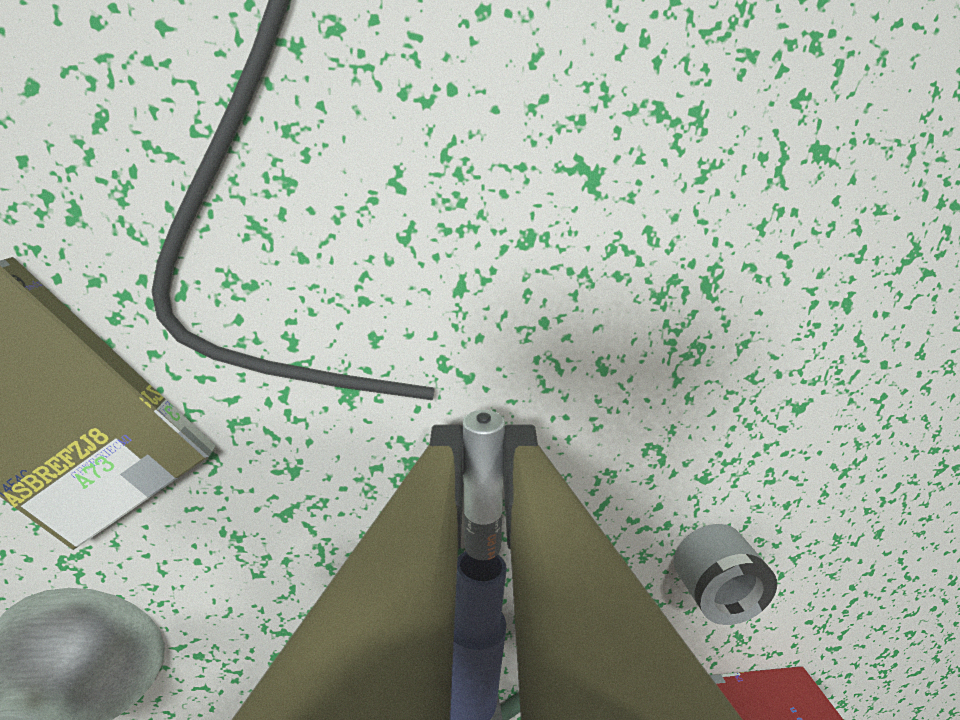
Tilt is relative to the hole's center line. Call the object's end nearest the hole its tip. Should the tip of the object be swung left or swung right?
It should be swung left.

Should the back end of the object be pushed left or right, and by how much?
Right, 4°

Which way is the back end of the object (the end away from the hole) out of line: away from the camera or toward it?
Toward it

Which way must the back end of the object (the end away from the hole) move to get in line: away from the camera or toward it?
Away from the camera

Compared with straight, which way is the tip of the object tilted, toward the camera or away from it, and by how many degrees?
Away from the camera, 7°
